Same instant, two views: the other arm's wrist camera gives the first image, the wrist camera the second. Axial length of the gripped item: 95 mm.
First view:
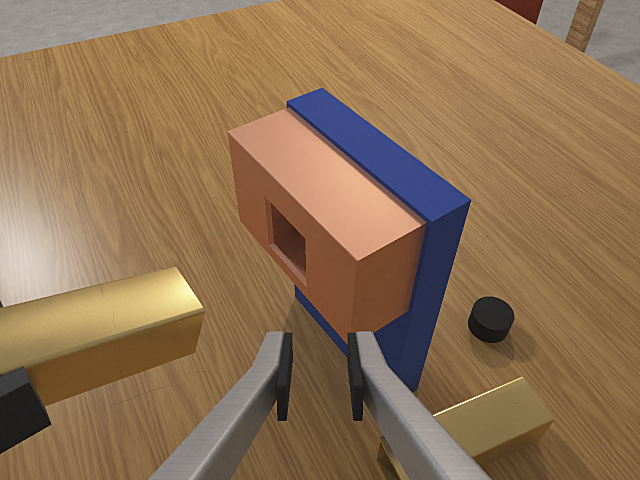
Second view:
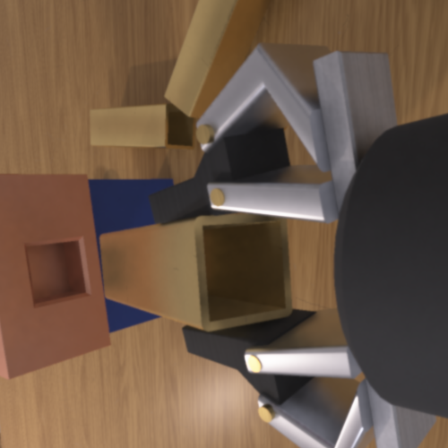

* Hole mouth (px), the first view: (285, 242)
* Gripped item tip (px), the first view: (184, 309)
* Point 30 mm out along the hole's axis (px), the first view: (230, 269)
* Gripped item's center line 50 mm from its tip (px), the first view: (67, 344)
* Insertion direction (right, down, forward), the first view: [0.81, -0.42, 0.40]
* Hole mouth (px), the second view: (59, 270)
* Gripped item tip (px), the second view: (133, 263)
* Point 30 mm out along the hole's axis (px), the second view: (88, 270)
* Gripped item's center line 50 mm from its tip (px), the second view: (178, 265)
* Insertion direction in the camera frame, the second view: [-0.72, 0.01, 0.70]
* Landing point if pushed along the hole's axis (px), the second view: (73, 265)
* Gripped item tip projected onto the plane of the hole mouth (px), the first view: (288, 256)
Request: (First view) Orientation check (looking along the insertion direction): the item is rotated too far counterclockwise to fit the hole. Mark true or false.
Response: False
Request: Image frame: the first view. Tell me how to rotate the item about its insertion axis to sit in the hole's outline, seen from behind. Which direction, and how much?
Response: Counterclockwise, 3 degrees
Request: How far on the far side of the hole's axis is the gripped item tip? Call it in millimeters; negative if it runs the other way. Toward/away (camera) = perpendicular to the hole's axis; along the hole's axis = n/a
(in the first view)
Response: 5.7
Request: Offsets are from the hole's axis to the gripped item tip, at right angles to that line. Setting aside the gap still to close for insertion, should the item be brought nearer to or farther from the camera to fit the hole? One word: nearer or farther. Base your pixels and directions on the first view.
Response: nearer
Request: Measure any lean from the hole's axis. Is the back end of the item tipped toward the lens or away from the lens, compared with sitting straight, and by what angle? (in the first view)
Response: Toward the lens, 15°
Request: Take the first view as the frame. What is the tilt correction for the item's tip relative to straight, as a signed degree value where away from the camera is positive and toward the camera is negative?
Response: -15°
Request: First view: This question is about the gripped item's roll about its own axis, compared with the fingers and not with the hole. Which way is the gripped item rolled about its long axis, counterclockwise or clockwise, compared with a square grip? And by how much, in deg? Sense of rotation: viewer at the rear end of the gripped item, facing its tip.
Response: Clockwise, 11°
